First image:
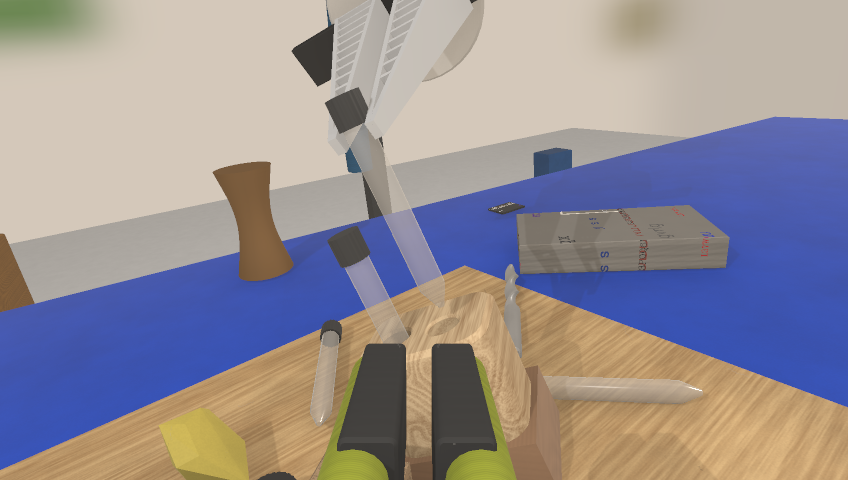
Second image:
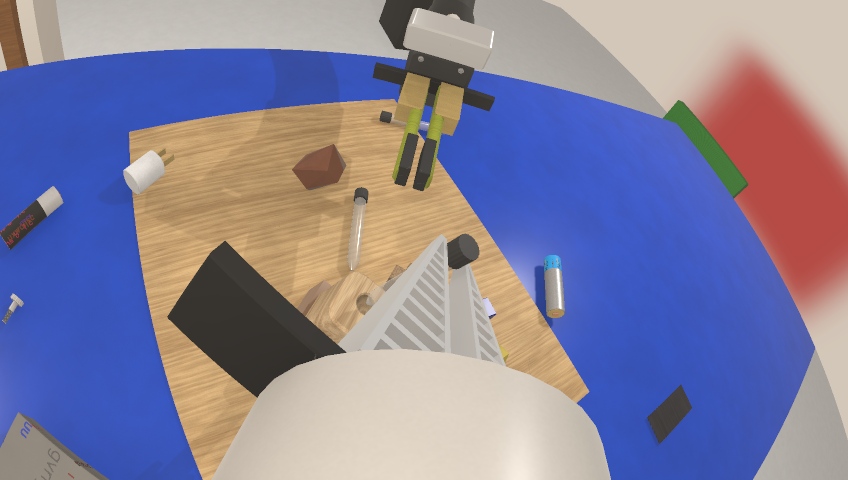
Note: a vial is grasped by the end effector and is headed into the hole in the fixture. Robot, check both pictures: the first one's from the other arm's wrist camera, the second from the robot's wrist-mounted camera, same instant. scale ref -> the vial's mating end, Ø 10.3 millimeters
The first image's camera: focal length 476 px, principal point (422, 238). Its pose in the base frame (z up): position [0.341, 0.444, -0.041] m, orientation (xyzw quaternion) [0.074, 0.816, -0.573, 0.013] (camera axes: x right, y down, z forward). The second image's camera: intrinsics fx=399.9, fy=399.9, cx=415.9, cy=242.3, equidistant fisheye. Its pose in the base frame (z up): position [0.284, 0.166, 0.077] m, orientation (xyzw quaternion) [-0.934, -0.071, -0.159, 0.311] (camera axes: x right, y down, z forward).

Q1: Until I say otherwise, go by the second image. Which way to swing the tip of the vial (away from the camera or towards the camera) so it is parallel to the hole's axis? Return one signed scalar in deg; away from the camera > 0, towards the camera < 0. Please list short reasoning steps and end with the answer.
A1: Tip at (368, 302)
50 mm back along its center line: (419, 274)
If it were straight, that would be at (418, 276)
The difference has a component of 1.2 px away from the camera
At about 1.45 px/mm, that's 1.2 / 1.45 = 0.8 mm
Its tail end leans asin(0.8 / 50) = 1° that way, so its tip points towards the camera
Final answer: 1

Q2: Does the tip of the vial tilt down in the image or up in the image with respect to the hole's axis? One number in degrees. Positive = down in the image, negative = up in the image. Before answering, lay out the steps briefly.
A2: Tip at (368, 302)
50 mm back along its center line: (419, 274)
If it were straight, that would be at (418, 276)
The difference has a component of 1.6 px up in the image
At about 1.99 px/mm, that's 1.6 / 1.99 = 0.8 mm
Its tail end leans asin(0.8 / 50) = 1° that way, so its tip points down in the image
Final answer: 1
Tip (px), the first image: (441, 305)
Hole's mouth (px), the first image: (442, 324)
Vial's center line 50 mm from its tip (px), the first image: (387, 190)
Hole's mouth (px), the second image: (366, 304)
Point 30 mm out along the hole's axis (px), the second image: (394, 290)
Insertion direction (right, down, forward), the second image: [-0.60, 0.37, 0.71]
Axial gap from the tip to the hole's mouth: 6.6 mm
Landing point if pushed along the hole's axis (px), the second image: (362, 305)
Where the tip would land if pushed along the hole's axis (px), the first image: (448, 320)
